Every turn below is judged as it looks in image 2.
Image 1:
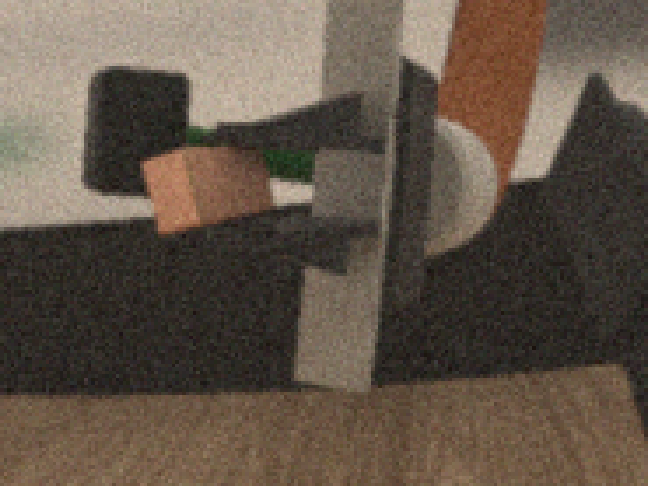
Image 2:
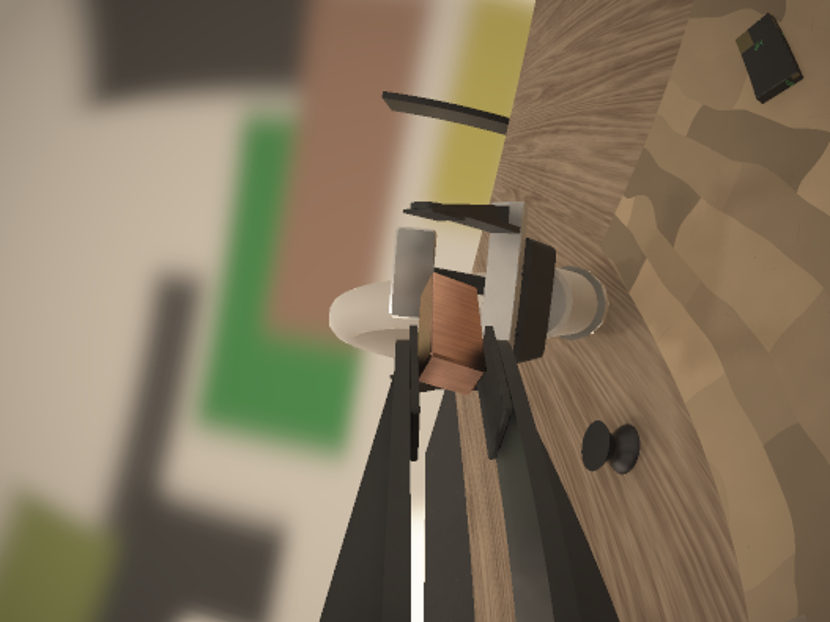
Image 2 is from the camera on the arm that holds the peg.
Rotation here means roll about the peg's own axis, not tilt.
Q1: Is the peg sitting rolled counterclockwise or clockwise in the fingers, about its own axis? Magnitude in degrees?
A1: clockwise, 19.9°

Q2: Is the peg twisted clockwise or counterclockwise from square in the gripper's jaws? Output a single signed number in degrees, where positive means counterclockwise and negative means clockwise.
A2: -19.9
